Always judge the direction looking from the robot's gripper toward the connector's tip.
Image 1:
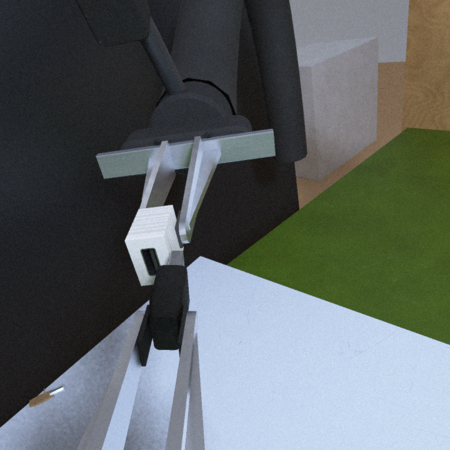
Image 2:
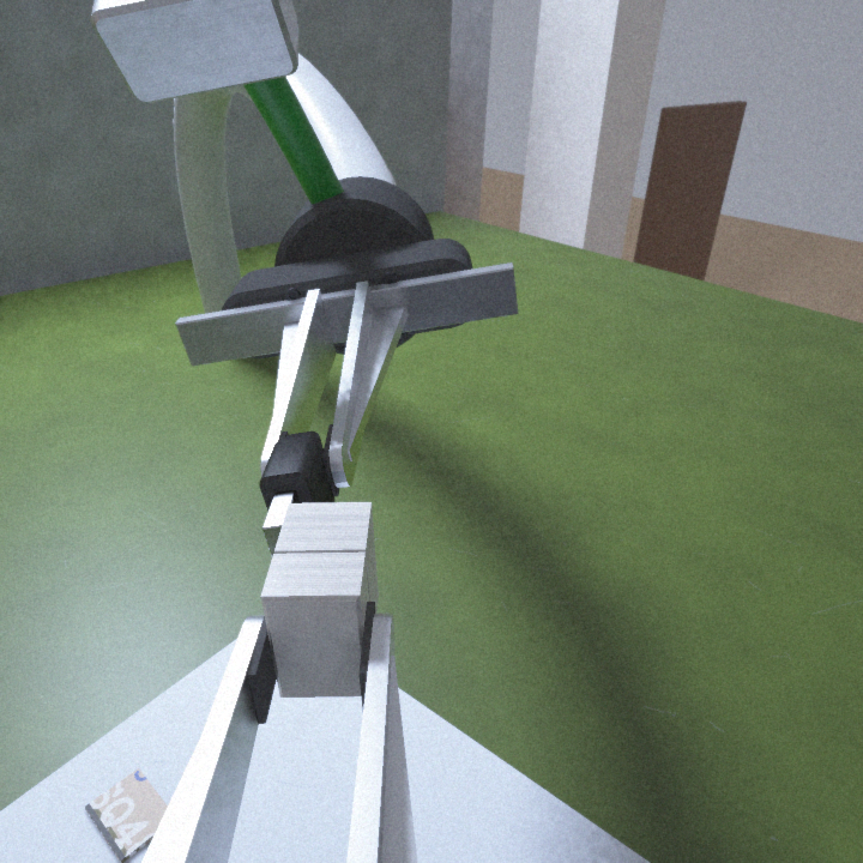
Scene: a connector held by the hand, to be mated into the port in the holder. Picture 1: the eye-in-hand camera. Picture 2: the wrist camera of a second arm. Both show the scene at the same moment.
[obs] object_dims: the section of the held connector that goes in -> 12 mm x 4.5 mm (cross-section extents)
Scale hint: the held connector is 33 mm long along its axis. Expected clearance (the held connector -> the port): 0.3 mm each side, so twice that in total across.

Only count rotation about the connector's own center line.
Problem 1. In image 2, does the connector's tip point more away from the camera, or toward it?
toward
